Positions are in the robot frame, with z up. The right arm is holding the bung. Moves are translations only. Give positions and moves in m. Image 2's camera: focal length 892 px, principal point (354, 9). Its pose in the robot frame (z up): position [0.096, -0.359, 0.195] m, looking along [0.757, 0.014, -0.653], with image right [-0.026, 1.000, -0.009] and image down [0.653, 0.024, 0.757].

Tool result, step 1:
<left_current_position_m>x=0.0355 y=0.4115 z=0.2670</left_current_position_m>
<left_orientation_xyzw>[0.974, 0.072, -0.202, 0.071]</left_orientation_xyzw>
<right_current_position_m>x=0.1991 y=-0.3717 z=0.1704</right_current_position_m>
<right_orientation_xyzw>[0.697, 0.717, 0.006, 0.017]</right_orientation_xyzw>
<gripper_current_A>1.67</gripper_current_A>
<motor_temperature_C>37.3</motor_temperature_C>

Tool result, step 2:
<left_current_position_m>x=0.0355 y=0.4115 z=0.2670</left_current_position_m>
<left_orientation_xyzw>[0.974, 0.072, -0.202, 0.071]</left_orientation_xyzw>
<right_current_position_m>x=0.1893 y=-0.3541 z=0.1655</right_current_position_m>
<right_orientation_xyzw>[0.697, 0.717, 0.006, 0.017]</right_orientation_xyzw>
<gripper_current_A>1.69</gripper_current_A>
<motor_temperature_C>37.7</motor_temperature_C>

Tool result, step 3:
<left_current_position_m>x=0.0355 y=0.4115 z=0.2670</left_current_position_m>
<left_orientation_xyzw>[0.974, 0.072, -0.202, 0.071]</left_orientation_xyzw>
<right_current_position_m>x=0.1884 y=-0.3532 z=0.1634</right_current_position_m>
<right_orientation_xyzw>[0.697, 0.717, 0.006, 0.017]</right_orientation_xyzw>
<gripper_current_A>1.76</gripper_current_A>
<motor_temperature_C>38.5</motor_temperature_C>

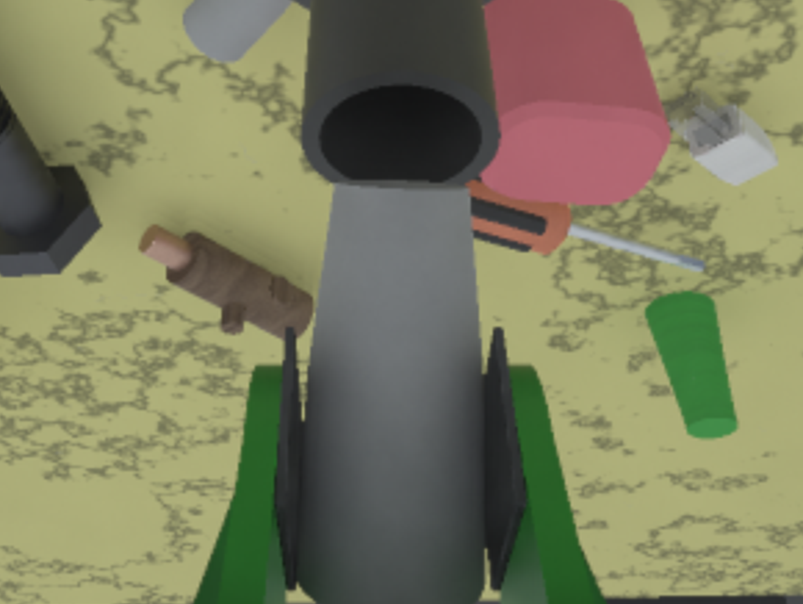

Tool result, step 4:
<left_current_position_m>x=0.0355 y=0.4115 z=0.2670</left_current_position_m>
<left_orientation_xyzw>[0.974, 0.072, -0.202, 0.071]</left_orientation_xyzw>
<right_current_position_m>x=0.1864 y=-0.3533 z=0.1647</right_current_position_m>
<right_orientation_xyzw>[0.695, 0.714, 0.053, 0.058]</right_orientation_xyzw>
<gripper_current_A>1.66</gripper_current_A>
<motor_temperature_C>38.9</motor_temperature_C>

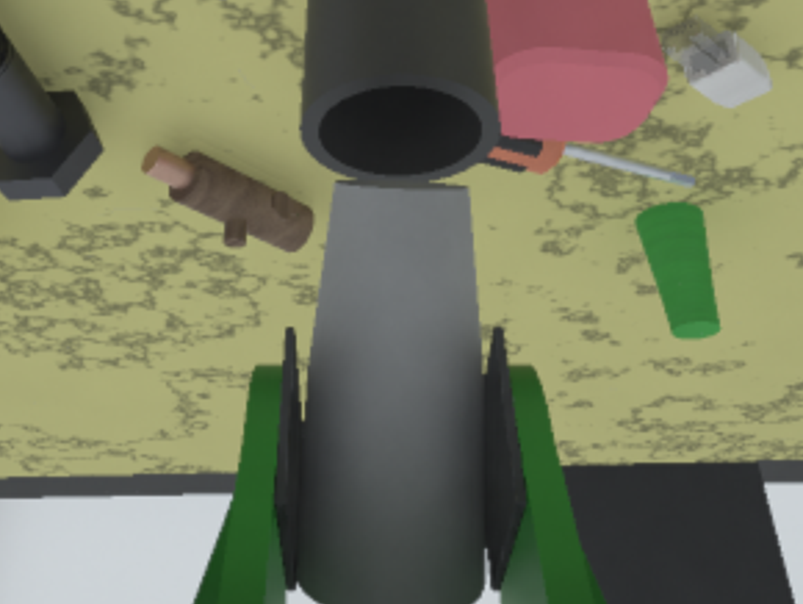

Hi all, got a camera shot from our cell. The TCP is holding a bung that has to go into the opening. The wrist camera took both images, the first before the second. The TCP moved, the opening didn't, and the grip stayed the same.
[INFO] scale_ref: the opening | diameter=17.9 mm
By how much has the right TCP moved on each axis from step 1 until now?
x=-0.0127 y=0.0184 z=-0.0057
